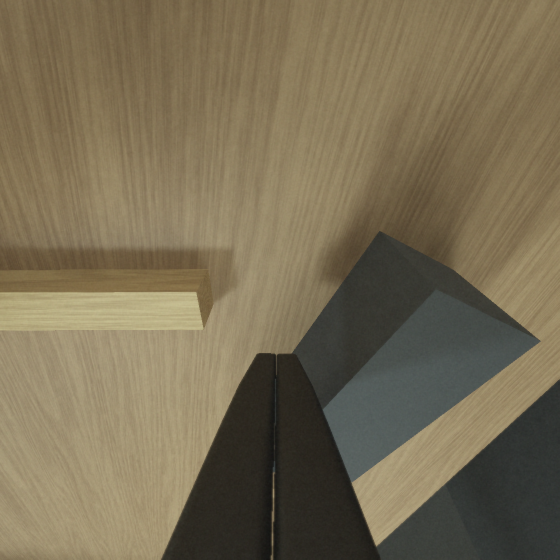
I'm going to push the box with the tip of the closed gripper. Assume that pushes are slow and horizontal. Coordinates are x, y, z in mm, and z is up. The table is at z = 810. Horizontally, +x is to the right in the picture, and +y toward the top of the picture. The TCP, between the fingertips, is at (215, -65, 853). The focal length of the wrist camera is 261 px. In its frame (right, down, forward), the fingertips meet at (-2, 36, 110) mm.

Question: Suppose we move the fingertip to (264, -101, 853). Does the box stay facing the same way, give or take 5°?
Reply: No

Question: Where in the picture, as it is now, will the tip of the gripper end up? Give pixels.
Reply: (377, 415)

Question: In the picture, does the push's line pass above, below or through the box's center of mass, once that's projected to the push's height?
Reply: Below it
